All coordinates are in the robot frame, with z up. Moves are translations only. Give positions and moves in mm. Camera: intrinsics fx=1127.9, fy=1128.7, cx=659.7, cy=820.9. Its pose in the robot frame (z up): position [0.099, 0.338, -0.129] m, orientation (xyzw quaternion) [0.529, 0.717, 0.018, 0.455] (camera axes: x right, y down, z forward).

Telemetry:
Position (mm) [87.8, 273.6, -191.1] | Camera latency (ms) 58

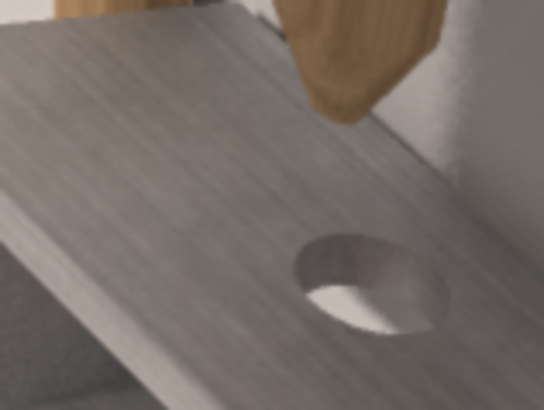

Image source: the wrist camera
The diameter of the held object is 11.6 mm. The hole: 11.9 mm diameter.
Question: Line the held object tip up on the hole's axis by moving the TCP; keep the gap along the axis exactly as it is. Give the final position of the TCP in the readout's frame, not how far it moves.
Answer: [89.9, 278.7, -191.6]

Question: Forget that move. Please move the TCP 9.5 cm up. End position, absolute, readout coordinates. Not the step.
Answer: [87.8, 273.6, -96.1]
